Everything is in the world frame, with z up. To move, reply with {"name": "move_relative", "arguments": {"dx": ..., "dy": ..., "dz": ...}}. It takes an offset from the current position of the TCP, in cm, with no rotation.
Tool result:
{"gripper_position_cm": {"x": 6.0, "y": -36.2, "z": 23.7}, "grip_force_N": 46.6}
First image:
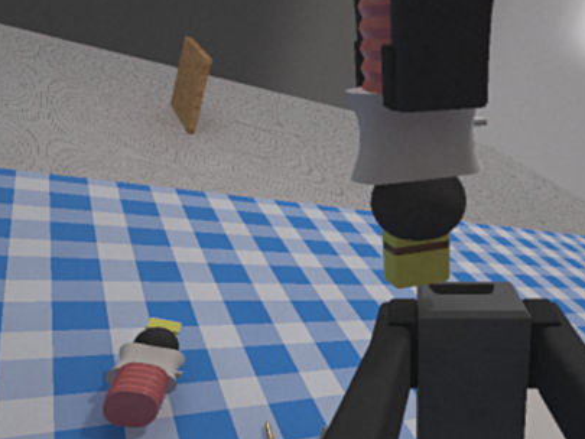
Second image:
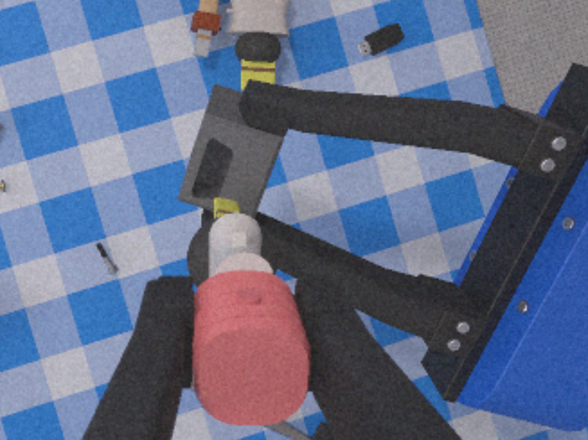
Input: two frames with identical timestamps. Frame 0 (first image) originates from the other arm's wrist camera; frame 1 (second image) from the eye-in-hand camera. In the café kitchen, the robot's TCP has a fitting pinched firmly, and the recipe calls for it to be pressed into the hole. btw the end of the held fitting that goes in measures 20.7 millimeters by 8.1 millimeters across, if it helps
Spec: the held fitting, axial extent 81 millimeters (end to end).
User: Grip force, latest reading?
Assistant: 46.6 N
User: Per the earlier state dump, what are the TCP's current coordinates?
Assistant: {"x": 6.0, "y": -36.2, "z": 23.7}
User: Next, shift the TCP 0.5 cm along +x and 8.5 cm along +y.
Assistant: {"name": "move_relative", "arguments": {"dx": 0.5, "dy": 8.5, "dz": 0.0}}
